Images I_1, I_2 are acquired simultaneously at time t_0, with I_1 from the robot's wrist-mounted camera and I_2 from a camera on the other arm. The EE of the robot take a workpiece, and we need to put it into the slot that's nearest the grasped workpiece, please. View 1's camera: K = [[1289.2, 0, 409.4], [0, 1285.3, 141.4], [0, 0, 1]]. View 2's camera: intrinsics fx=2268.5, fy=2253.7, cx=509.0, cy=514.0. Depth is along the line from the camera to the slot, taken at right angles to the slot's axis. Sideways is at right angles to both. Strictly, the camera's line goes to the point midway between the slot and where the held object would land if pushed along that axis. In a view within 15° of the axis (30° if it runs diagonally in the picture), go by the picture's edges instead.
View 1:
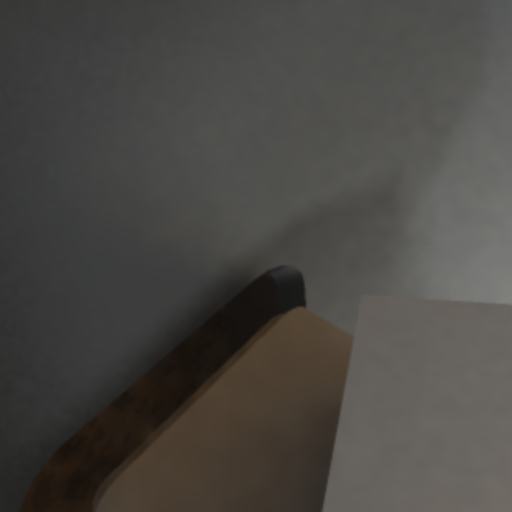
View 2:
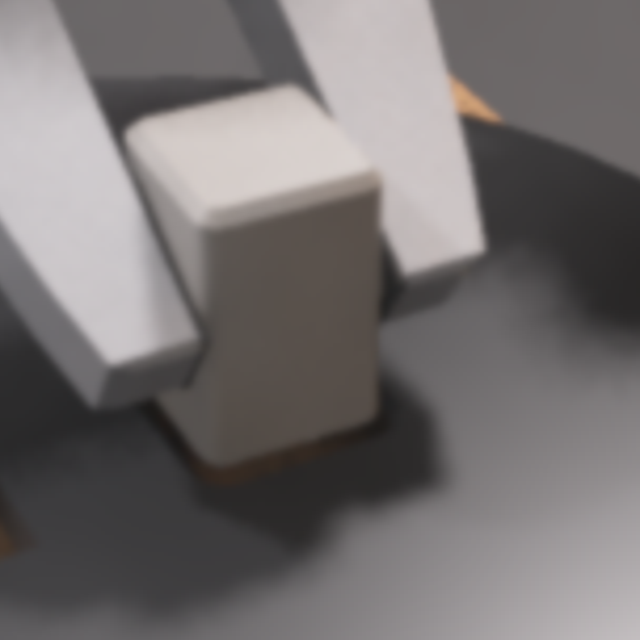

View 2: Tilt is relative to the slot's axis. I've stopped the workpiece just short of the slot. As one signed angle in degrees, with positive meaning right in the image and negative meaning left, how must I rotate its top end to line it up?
-3°
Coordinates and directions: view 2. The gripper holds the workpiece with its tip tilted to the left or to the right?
The tip is tilted to the left.
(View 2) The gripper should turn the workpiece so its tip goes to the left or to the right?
So the tip goes to the right.
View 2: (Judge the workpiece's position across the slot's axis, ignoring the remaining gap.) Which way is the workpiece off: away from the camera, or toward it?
toward
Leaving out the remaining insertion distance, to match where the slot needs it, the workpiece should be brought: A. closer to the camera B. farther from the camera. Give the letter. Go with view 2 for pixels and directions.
B
